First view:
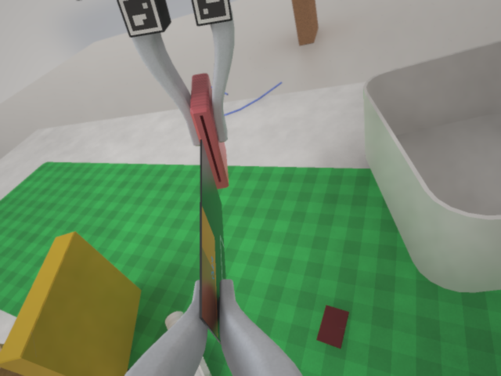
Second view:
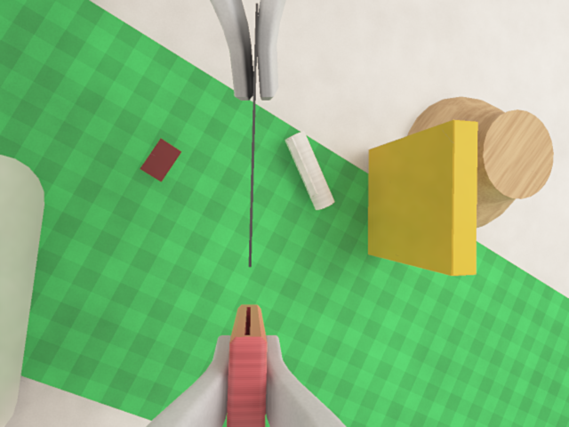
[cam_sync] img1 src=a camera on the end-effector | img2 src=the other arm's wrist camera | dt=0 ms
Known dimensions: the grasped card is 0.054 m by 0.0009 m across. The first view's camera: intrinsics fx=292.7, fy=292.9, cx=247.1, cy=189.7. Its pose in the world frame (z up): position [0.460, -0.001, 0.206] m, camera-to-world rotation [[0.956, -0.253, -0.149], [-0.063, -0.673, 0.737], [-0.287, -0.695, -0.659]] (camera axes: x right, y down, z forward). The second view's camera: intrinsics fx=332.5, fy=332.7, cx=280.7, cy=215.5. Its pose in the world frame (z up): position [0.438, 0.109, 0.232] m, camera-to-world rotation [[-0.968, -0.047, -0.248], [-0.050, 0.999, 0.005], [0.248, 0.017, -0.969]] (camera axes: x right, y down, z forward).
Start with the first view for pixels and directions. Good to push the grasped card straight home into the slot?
Yes. It's lined up and straight, so slide it straight in.
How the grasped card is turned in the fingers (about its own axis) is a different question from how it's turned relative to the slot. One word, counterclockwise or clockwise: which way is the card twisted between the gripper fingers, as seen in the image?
counterclockwise
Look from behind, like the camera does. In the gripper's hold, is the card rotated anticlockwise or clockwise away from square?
It's rotated anticlockwise by 11.9 degrees.
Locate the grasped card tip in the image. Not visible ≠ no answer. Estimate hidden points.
[212, 175]
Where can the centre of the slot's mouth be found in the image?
[211, 152]
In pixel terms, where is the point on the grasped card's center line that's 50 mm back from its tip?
[214, 254]
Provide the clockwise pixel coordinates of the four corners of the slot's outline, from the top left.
[199, 116], [203, 116], [221, 181], [218, 181]
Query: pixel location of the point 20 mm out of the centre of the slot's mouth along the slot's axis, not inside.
[212, 176]
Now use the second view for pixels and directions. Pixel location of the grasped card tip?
[250, 265]
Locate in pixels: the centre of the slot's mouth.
[248, 317]
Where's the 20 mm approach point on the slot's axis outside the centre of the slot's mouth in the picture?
[249, 263]
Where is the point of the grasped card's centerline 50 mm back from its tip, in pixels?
[253, 137]
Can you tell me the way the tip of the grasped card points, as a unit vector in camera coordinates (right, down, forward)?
[-0.02, 0.99, -0.12]
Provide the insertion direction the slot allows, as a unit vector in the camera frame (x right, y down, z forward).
[-0.02, 0.99, -0.12]
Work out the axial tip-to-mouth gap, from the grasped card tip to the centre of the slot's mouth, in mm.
19.4 mm
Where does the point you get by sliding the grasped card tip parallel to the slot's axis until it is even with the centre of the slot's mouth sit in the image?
[248, 318]
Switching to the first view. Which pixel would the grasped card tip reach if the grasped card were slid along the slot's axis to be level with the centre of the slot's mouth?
[211, 152]
